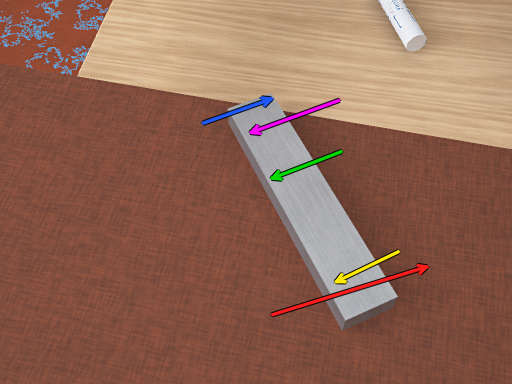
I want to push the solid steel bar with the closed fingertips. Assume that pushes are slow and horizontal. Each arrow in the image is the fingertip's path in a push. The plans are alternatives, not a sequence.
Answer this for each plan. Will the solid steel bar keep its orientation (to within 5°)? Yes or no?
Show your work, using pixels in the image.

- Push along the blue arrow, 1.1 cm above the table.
Center of mass: [303, 200]
Path: [203, 123] to [270, 99]
Looking along the push, its line passes 8.2 cm left of the center of mass.
Pushing on the left turns it clockwise.
Answer: No

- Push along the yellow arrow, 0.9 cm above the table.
Center of mass: [303, 200]
Path: [398, 251] to [336, 281]
Looking along the push, its line passes 5.7 cm left of the center of mass.
Pushing on the left turns it clockwise.
Answer: No
